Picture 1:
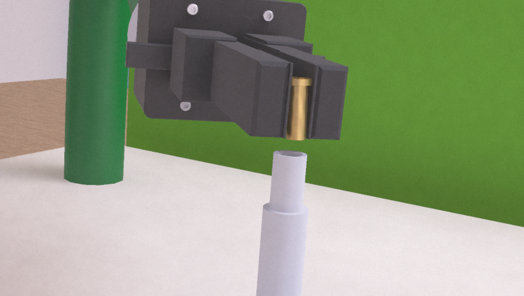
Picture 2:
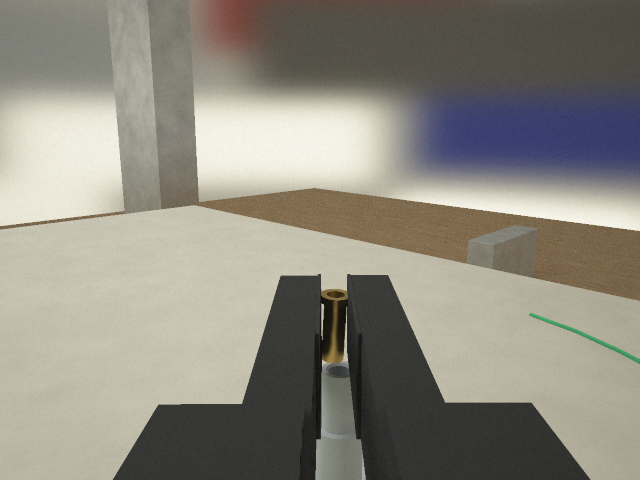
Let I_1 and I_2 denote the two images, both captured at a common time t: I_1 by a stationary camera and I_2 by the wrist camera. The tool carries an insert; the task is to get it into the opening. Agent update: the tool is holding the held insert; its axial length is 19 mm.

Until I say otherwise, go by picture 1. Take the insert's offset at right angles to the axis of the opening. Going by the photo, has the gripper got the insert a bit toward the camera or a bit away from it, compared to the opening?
A bit away from the camera, 2.5 mm.
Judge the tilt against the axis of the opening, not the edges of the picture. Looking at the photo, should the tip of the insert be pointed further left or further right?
It should be pointed further left.
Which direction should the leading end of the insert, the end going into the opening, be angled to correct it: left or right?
left
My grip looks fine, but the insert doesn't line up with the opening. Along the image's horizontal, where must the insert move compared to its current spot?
To the left of it.
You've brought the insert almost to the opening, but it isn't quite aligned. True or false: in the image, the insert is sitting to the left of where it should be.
False
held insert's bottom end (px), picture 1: (296, 138)
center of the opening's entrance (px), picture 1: (290, 153)
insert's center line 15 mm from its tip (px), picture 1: (298, 90)
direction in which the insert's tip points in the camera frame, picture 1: [-0.03, 0.98, 0.18]
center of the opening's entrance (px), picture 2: (339, 369)
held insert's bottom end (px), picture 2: (332, 357)
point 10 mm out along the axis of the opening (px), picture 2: (340, 336)
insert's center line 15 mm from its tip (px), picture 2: (335, 307)
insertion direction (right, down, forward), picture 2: [-0.01, 0.97, 0.23]
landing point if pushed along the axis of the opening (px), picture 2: (332, 372)
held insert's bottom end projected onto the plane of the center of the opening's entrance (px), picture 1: (295, 152)
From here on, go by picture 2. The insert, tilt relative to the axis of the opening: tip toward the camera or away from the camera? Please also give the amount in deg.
away, 2°
